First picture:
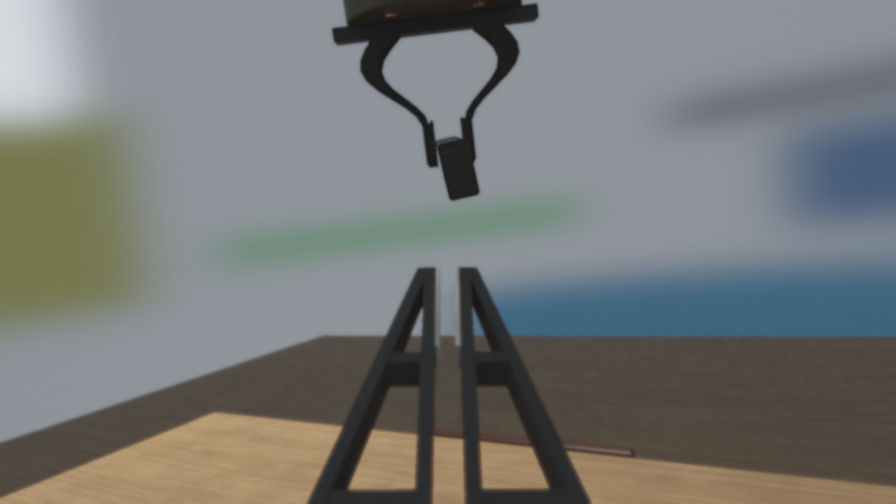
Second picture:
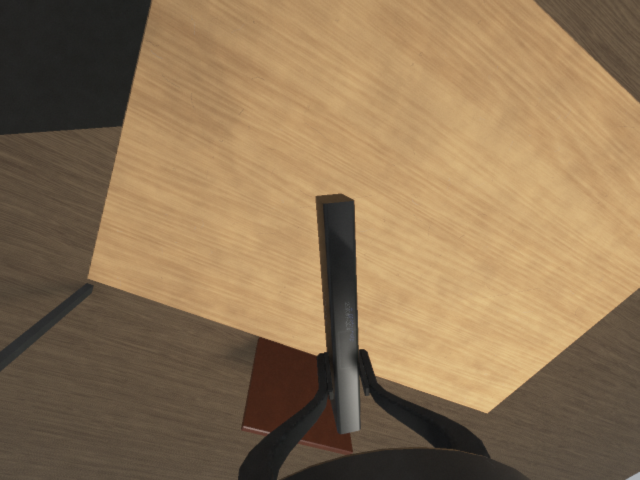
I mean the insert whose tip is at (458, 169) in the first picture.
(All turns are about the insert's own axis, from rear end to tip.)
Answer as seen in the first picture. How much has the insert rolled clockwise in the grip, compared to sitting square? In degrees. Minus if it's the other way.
-6
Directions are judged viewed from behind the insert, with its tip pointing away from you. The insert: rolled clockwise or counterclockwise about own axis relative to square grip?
Clockwise
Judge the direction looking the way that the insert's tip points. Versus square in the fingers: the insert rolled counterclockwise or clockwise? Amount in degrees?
6° clockwise
